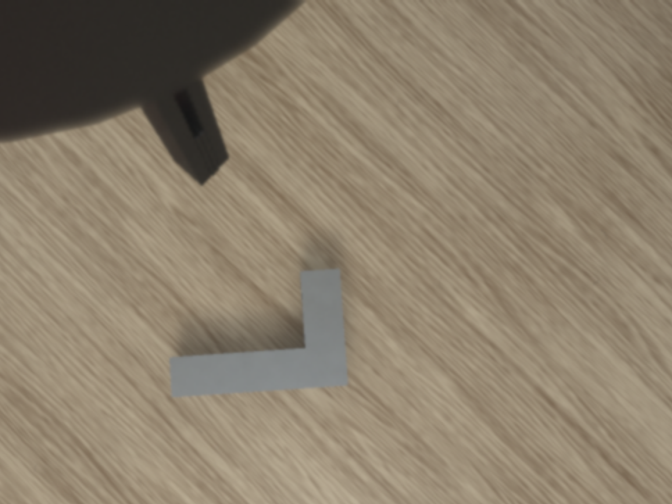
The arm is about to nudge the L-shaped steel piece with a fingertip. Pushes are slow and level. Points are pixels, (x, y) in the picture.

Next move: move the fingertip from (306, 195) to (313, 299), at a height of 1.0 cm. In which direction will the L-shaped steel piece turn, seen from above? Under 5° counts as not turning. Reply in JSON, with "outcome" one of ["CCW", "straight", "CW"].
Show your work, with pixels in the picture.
In the picture, it goes mostly down.
The center of mass is at (278, 352).
The push's line passes right of the center of mass.
Pushing down, right of the center of mass, turns it clockwise.
Answer: {"outcome": "CW"}
